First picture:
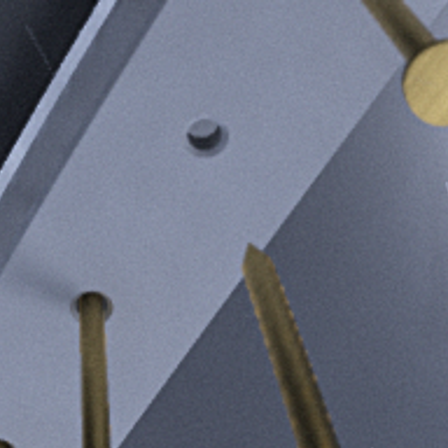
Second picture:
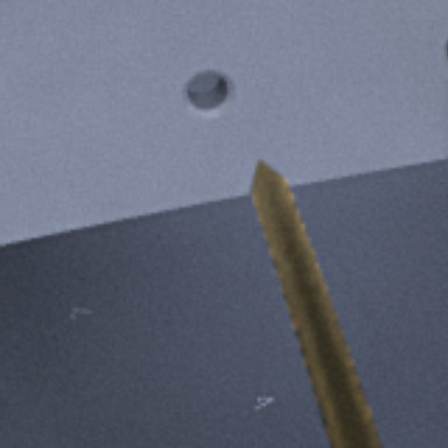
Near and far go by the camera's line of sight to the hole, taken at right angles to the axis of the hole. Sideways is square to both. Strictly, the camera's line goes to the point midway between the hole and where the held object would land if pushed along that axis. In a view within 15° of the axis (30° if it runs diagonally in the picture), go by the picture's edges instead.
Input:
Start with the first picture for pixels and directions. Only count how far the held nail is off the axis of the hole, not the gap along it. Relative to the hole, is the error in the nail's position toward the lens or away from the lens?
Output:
Away from the lens

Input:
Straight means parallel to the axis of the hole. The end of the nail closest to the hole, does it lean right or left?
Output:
It leans left.

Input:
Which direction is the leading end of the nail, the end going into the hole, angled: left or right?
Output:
left

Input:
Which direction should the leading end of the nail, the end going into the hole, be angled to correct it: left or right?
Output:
right

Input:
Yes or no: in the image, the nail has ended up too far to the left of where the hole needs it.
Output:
No
